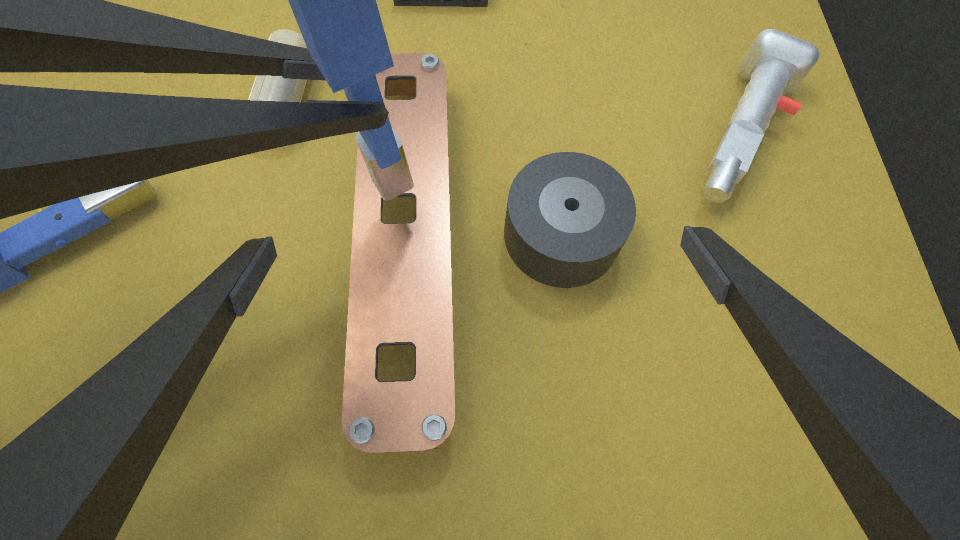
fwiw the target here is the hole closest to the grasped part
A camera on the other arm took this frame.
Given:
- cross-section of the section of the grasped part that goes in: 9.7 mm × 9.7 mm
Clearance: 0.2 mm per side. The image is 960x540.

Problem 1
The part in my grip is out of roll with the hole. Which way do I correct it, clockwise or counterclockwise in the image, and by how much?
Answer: Clockwise, by 27°.

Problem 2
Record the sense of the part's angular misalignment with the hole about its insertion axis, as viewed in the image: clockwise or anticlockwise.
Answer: anticlockwise

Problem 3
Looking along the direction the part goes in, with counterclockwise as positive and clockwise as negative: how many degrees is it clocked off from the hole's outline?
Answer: 27°

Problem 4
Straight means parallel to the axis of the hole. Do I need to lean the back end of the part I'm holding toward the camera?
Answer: Yes.

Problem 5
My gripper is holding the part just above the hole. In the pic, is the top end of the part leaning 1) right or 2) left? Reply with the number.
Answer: 2

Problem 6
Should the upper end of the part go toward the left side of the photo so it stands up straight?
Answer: No

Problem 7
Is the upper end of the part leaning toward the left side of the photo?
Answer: Yes
